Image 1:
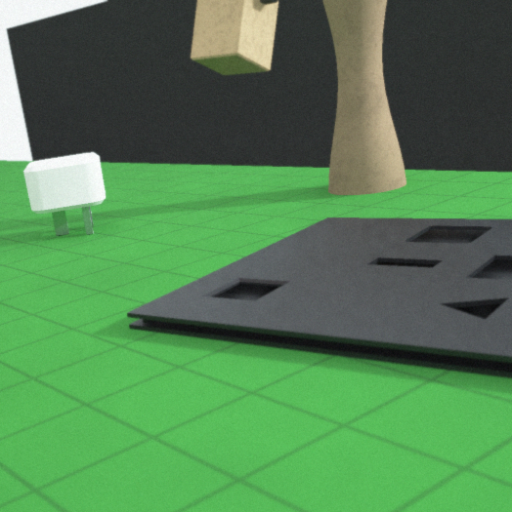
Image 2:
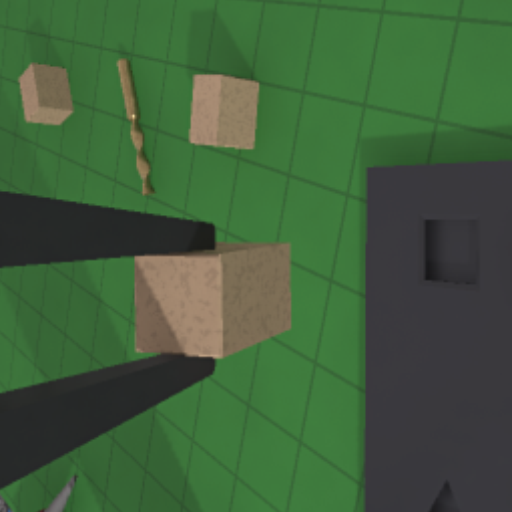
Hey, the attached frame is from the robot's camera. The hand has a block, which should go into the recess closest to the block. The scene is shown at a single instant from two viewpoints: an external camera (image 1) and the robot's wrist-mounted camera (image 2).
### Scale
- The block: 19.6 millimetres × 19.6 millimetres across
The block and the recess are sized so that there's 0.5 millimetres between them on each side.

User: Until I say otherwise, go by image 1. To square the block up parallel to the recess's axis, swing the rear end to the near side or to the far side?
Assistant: Near side
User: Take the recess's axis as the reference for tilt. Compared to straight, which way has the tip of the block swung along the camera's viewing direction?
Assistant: Toward the camera
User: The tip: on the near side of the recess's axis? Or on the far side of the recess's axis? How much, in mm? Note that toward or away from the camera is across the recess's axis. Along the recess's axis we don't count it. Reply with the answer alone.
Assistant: Near side, 2 mm
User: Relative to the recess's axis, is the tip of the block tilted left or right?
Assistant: Left
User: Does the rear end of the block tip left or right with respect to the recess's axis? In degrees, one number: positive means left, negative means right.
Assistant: -14
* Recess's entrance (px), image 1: (246, 288)
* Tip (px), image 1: (230, 65)
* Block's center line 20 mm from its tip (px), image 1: (237, 6)
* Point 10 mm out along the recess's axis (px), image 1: (243, 263)
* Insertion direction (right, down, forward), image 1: [0.14, 0.93, 0.34]
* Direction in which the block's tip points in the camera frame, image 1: [-0.12, 0.99, 0.07]
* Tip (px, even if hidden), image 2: (253, 284)
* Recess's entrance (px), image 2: (448, 251)
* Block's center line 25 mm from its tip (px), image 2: (189, 300)
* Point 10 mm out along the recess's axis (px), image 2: (430, 252)
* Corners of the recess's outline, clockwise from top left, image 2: (423, 219), (475, 220), (474, 284), (423, 280)
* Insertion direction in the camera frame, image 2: [0.63, 0.00, 0.78]
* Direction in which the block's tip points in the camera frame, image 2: [0.30, -0.02, 0.95]
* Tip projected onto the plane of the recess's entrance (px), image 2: (448, 263)
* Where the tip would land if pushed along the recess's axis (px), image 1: (255, 289)
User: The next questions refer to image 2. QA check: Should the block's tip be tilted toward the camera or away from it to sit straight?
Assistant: The tip should be tilted 21° toward the camera.
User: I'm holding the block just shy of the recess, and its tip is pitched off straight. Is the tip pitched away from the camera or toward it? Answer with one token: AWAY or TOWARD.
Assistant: AWAY
